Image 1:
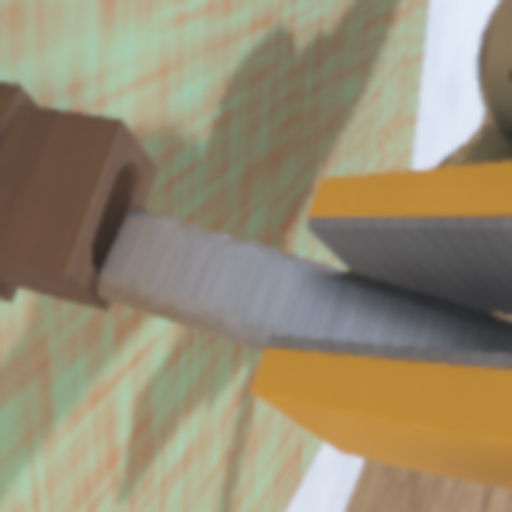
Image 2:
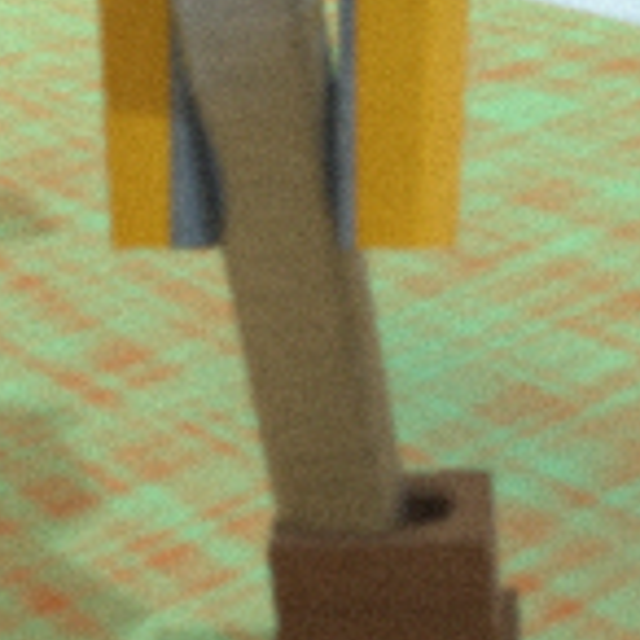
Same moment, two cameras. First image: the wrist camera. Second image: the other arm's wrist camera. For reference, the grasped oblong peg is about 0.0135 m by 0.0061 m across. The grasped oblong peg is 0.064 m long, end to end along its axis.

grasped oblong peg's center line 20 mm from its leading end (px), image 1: [259, 296]
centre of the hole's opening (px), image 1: [116, 218]
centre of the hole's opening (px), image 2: [382, 505]
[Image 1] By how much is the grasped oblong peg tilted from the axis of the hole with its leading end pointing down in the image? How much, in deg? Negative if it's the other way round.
-5
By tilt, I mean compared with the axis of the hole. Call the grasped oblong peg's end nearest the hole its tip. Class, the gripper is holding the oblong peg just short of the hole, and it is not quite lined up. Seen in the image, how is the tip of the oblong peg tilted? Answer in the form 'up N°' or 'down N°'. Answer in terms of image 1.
up 5°
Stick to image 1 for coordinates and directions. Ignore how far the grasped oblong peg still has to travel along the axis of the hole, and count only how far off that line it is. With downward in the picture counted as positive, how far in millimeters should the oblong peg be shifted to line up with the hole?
-4.3 mm
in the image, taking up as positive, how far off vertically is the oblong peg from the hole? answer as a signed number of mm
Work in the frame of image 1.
-4.3 mm
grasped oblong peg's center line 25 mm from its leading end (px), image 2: [302, 301]
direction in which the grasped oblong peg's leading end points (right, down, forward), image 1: [-0.93, -0.28, 0.25]
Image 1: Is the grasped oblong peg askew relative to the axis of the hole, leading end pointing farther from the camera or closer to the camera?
closer
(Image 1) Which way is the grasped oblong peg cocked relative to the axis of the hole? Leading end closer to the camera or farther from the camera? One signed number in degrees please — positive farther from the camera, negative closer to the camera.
-5
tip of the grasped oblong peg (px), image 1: [119, 252]
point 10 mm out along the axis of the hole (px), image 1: [185, 232]
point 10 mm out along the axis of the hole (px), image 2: [374, 418]
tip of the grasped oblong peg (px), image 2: [342, 514]
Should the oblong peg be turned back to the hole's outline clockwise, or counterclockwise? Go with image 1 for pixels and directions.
counterclockwise
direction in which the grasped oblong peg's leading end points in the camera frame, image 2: [0.14, 0.88, 0.45]
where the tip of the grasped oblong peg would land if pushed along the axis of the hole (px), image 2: [343, 519]
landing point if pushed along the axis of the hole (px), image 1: [115, 251]
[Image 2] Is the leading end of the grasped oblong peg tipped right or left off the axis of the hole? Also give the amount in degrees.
4° right
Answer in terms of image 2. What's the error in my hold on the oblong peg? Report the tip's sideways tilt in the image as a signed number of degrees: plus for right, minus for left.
4°
